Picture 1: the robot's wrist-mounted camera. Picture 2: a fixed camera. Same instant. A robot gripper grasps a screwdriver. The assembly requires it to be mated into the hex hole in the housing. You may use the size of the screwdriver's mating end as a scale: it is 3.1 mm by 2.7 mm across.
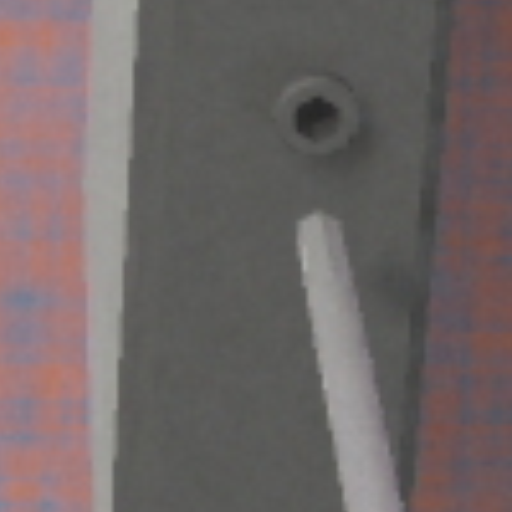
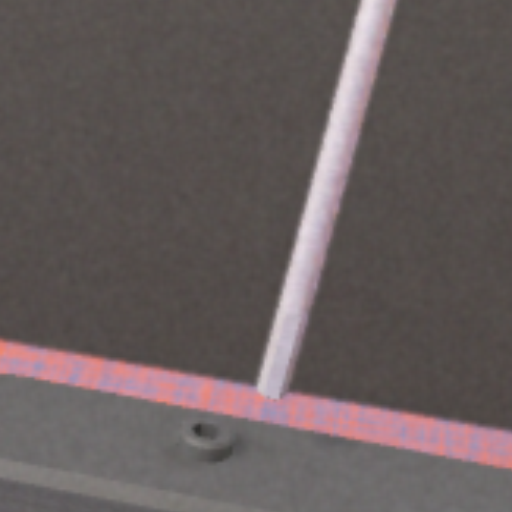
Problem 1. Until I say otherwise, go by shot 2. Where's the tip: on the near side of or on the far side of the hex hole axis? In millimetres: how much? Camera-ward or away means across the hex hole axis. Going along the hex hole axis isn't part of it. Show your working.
Shot 2: tip at (271, 393), hex hole at (207, 430)
Shot 1: tip at (318, 230), hex hole at (317, 119)
Let g be the gap along the axis, d the offset away from shot 2's camera, and s the offset to the right in shot 2
s ≈ 5.8 mm
In shot 2 it looks 4.9 mm out along the axis: 0.86 g + 0.51 d - 0.01 s = 4.9
In shot 1 it looks -1.4 mm across the axis (right is positive): 0.97 d - 0.22 s = -1.4
Solving: g = 5.8 mm, d = -0.1 mm
=> near side, 0.1 mm
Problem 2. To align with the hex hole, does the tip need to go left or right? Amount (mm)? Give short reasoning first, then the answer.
Tip at (271, 393), hex hole at (207, 430)
Gap along the axis ≈ 5.8 mm
Pushed straight in, it lands at (262, 441)
Its miss has a component of 56.1 px right
Scale that way ≈ 9.66 px/mm
Offset = 56.1 / 9.66 = 5.8 mm
=> left, 5.8 mm
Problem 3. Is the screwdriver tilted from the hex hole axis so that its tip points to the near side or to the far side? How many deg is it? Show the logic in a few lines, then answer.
Tip at (271, 393)
30 mm back along its center line: (343, 129)
If it were straight, that would be at (318, 127)
The difference has a component of 2.3 px to the far side
At about 4.01 px/mm, that's 2.3 / 4.01 = 0.6 mm
Its rear end leans asin(0.6 / 30) = 1° that way, so its tip points to the near side
=> near side, 1°
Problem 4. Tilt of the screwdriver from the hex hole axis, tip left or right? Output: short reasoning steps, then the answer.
Tip at (271, 393)
30 mm back along its center line: (343, 129)
If it were straight, that would be at (318, 127)
The difference has a component of 25.0 px right
At about 10.44 px/mm, that's 25.0 / 10.44 = 2.4 mm
Its rear end leans asin(2.4 / 30) = 5° that way, so its tip points left
=> left
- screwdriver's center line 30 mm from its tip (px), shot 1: (363, 453)
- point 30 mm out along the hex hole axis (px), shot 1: (353, 289)
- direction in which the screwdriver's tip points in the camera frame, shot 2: [-0.17, 0.87, 0.47]
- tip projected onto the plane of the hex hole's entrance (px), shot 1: (312, 199)
